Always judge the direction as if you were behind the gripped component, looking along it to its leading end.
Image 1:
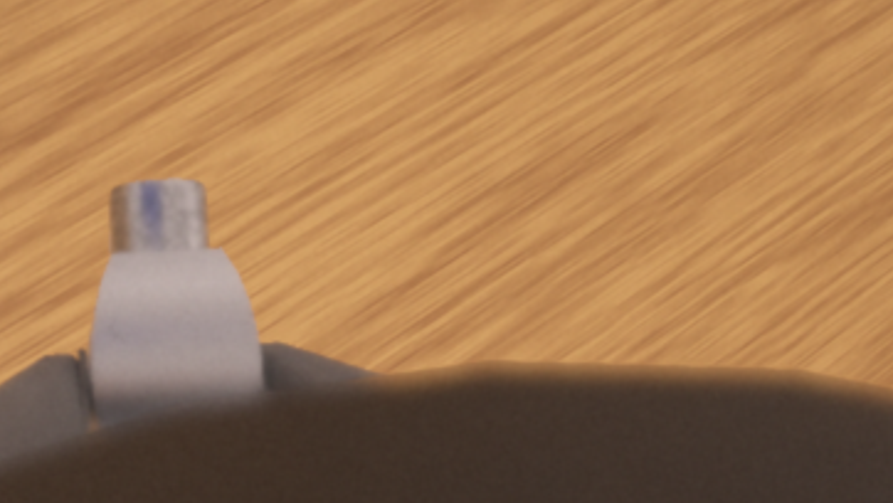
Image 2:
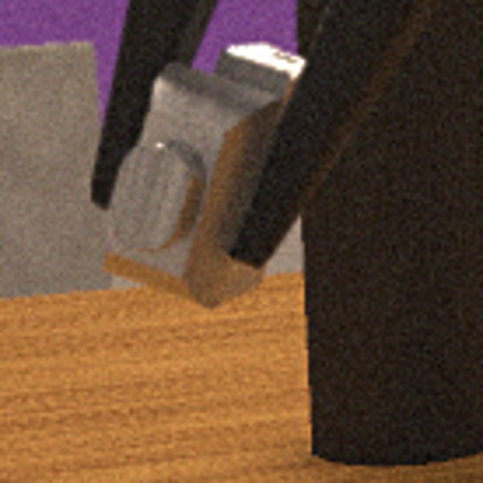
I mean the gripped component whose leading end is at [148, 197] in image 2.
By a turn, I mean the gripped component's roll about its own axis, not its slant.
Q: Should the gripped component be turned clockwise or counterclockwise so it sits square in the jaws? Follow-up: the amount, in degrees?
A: 1° counterclockwise
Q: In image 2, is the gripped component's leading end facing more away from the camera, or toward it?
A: toward
